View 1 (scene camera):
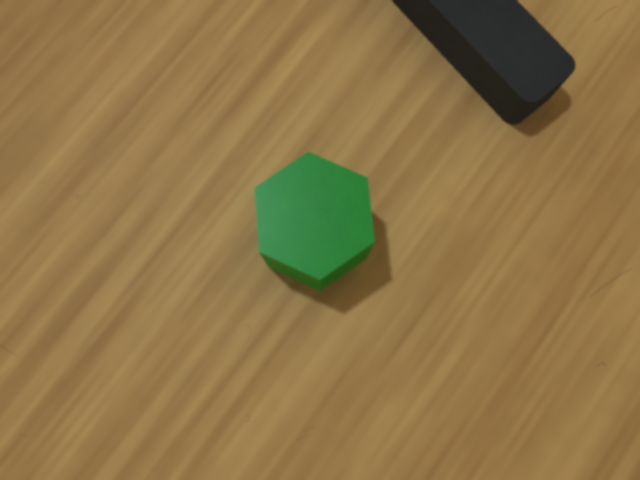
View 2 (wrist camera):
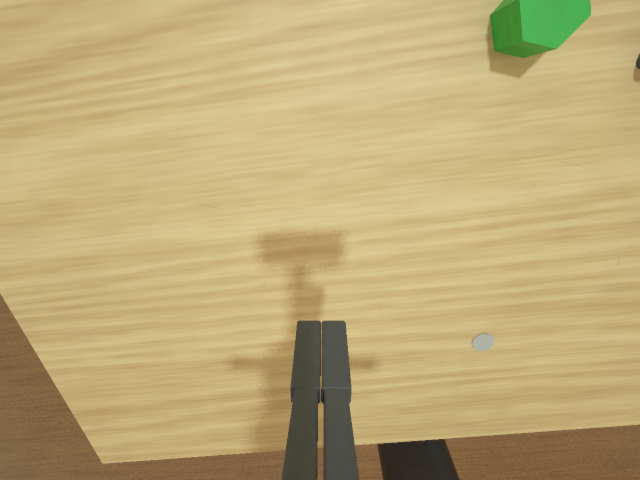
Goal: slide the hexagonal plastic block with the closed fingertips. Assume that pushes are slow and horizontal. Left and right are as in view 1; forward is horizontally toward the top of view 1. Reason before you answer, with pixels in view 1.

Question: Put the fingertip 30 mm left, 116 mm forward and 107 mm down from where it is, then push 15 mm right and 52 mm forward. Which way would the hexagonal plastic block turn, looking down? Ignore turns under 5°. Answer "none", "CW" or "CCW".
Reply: Center of mass: [314, 225]
Path: [252, 419] to [302, 251]
Looking along the push, its line passes 1 mm left of the center of mass.
That leaves almost no lever to turn it.
Answer: none
